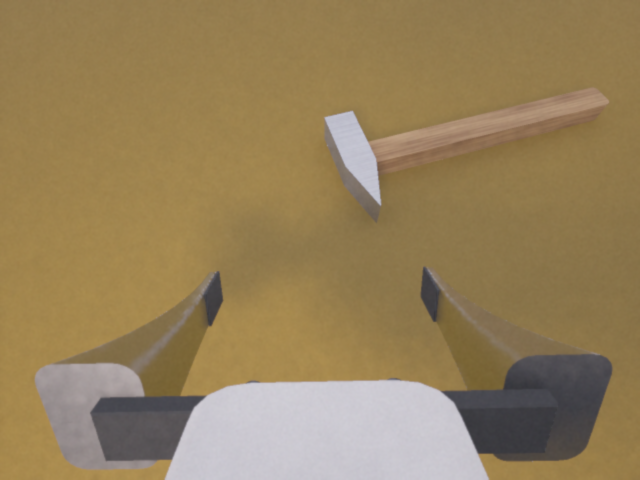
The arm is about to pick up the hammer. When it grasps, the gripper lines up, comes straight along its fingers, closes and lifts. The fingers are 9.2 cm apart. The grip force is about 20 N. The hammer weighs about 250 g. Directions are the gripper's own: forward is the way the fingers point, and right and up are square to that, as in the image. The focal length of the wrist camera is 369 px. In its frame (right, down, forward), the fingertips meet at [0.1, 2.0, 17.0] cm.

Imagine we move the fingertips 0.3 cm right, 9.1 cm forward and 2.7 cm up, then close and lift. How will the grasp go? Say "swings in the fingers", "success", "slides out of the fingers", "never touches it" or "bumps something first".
success

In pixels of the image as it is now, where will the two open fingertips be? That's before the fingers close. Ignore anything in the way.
[254, 183] and [393, 180]

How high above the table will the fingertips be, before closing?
1.1 cm

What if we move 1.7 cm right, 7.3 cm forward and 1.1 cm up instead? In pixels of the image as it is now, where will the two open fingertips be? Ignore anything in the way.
[275, 214] and [420, 211]

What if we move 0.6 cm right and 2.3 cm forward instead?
[243, 264] and [421, 260]

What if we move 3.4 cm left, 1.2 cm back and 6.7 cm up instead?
[99, 141] and [351, 136]

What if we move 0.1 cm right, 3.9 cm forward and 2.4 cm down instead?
[244, 290] and [401, 287]
